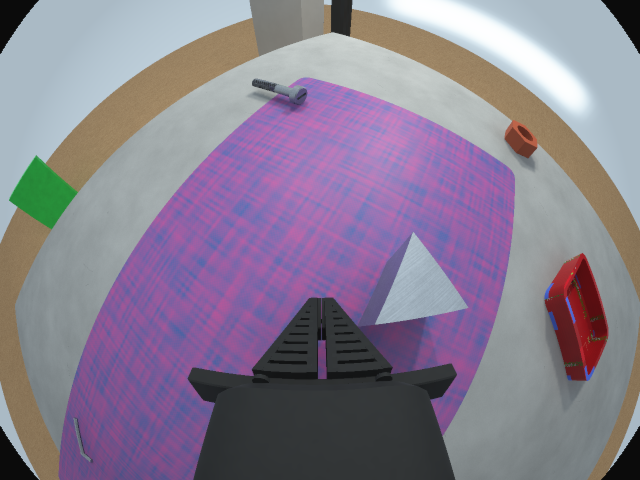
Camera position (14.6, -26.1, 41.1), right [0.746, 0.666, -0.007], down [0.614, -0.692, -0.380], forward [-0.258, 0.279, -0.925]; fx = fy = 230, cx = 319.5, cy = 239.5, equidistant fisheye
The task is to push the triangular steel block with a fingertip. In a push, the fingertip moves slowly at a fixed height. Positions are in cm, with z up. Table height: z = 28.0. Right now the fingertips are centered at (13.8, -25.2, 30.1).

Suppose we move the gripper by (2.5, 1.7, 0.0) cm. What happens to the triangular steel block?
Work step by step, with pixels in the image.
The push goes from (321, 304) to (383, 310).
In the image, it goes mostly right.
The center of mass is at (404, 295).
The push's line passes below the center of mass.
Pushing right, below the center of mass, turns it counterclockwise.
Answer: It slides, and turns counterclockwise by about 40° (seen from above).
